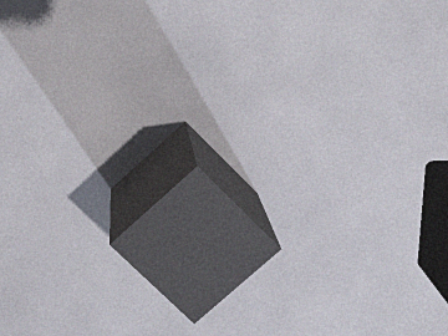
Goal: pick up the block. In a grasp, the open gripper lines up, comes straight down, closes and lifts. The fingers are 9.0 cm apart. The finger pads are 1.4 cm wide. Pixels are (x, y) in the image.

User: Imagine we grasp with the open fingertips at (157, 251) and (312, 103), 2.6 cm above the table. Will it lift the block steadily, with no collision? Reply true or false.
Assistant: false
